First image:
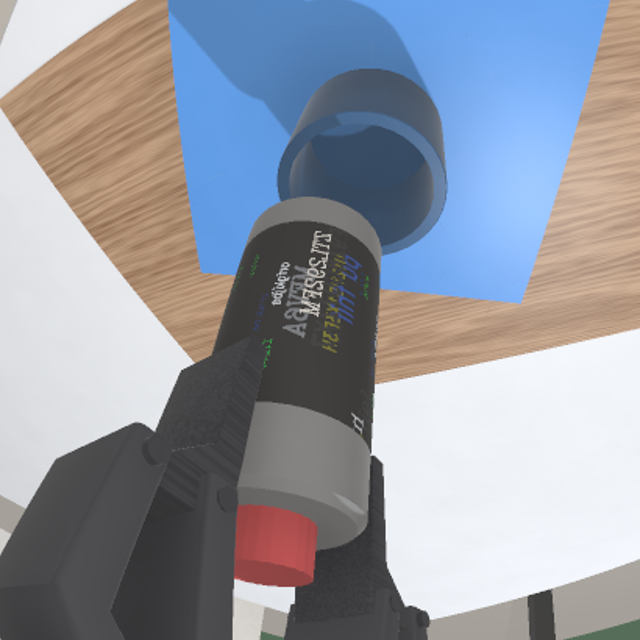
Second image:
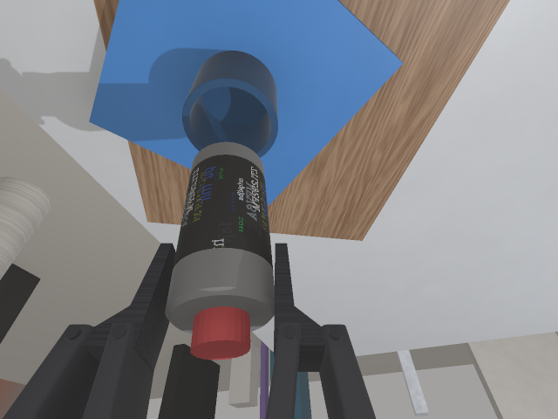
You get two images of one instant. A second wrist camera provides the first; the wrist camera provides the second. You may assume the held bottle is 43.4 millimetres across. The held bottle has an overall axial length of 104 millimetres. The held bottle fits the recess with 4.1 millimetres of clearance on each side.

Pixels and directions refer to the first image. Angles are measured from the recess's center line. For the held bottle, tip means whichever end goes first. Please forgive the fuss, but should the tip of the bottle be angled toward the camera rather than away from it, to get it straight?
No
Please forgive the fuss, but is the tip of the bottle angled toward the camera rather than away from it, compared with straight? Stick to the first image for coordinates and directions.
Yes
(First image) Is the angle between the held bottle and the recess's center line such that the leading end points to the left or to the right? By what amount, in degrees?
2° left
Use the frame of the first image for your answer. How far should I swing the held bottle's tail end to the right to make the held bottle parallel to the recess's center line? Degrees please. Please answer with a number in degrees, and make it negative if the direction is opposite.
-2
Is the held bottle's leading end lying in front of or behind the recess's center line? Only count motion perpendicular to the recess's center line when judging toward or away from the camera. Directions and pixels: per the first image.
behind
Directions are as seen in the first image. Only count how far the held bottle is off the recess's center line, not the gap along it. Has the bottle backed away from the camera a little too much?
Yes
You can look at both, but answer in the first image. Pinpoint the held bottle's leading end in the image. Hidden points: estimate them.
(315, 247)
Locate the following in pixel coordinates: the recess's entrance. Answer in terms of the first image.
(361, 190)
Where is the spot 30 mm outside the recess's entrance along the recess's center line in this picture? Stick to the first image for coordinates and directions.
(352, 238)
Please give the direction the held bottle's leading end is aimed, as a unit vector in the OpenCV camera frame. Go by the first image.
[0.03, -0.75, 0.66]
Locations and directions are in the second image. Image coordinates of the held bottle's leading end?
(228, 170)
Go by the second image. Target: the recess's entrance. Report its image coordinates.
(230, 126)
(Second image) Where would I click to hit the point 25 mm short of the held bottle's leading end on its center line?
(227, 198)
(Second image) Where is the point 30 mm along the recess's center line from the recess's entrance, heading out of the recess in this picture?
(226, 154)
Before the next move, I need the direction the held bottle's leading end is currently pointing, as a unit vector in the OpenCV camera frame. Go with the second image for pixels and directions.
[-0.09, -0.73, 0.68]
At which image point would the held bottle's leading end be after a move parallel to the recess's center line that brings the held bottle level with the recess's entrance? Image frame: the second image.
(232, 146)
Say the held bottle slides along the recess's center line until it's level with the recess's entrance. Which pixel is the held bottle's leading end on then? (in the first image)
(326, 205)
